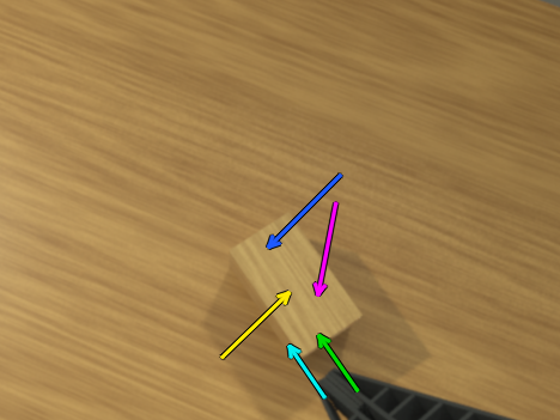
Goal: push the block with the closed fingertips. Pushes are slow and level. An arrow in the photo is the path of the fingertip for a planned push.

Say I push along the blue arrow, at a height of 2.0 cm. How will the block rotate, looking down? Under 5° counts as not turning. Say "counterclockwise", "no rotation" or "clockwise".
counterclockwise
